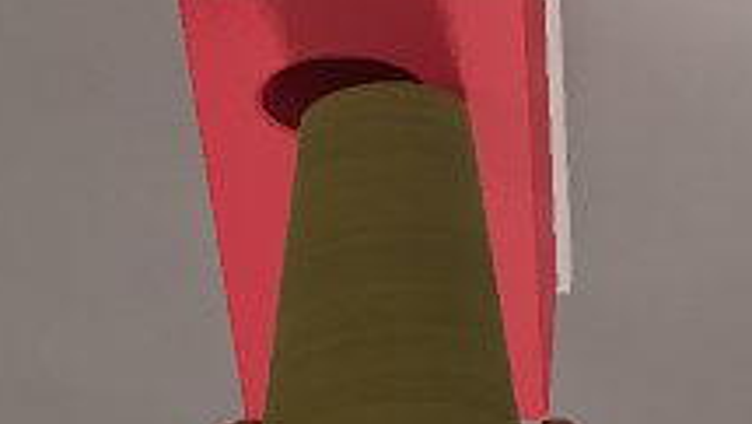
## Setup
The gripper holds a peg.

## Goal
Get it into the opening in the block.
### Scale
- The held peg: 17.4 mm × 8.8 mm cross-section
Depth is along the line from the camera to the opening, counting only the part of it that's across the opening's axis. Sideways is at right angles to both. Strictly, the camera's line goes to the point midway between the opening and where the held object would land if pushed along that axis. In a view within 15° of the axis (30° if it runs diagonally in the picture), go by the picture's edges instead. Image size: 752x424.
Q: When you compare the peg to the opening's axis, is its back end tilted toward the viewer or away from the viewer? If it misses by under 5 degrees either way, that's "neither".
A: neither

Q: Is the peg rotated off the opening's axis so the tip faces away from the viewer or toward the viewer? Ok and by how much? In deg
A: Away, 4 degrees

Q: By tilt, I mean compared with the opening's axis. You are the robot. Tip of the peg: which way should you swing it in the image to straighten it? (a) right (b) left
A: a

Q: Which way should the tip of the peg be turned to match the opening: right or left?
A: Right

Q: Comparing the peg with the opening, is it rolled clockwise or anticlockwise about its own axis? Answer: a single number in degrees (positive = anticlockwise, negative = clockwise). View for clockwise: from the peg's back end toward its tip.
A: 0

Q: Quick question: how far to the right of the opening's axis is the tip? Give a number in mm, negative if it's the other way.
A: 5

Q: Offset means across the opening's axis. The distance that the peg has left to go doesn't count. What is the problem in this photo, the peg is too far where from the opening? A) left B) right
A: B
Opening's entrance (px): (344, 100)
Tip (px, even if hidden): (386, 118)
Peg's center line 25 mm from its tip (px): (387, 222)
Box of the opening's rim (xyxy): [259, 59, 427, 140]
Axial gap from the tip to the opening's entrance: 3 mm
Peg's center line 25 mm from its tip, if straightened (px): (345, 224)
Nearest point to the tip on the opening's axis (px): (338, 112)
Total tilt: 8 degrees
